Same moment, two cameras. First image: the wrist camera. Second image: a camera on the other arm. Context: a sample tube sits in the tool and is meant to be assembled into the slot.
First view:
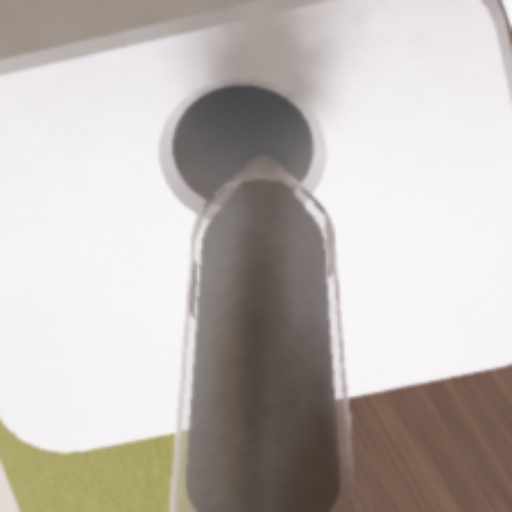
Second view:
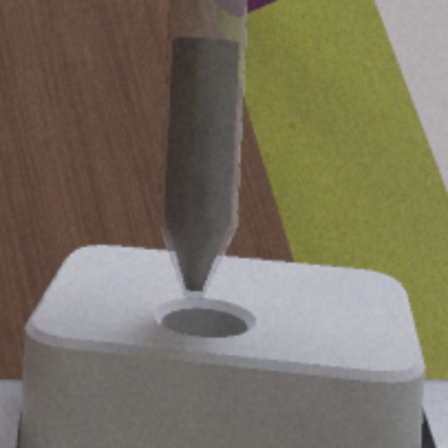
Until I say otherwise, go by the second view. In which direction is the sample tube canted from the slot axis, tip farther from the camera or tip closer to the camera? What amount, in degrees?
2.8 deg closer
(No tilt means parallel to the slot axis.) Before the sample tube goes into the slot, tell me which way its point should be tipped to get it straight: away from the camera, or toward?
Away
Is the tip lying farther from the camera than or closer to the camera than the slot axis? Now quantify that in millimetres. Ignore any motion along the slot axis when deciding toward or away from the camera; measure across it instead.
0.5 mm farther
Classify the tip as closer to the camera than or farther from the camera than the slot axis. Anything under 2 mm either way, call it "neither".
neither
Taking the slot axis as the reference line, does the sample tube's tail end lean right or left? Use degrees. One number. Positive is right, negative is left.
0.1
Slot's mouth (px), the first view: (242, 154)
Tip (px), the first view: (263, 170)
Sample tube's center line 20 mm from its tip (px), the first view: (263, 362)
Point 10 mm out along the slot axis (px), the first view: (238, 231)
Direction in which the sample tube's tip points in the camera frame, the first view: [-0.01, -0.44, 0.90]
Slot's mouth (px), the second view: (204, 316)
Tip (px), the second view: (193, 296)
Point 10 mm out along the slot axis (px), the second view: (208, 229)
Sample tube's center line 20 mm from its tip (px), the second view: (202, 121)
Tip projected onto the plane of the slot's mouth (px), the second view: (192, 314)
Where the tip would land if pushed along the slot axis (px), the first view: (263, 155)
